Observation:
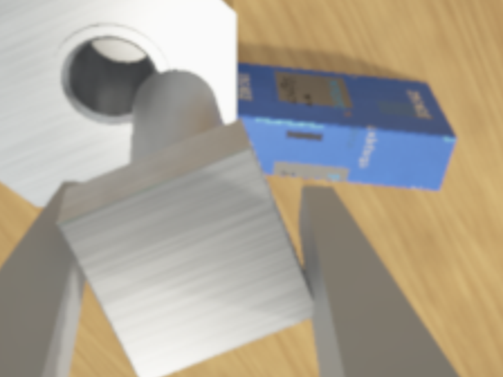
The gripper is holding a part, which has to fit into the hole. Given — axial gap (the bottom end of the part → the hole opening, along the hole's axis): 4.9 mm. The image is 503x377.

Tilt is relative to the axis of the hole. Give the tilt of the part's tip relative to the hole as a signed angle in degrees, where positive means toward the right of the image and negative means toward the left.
-2°

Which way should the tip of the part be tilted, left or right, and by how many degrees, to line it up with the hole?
Right, 2 degrees

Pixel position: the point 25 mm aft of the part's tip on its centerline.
(179, 137)

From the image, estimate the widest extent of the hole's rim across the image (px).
88 px

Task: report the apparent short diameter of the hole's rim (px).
77 px

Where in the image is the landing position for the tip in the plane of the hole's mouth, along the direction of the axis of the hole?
(176, 101)

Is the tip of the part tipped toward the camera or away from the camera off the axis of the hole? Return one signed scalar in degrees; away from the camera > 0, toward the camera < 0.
+12

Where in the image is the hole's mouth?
(110, 81)

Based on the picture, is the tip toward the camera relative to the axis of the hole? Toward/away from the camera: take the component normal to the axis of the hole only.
no

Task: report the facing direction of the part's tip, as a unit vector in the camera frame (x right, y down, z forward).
[-0.07, -0.34, 0.94]

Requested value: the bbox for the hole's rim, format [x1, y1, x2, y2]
[67, 41, 154, 119]

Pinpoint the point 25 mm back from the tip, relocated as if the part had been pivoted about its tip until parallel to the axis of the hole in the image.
(172, 156)

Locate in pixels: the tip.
(176, 109)

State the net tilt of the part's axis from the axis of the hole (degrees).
13°
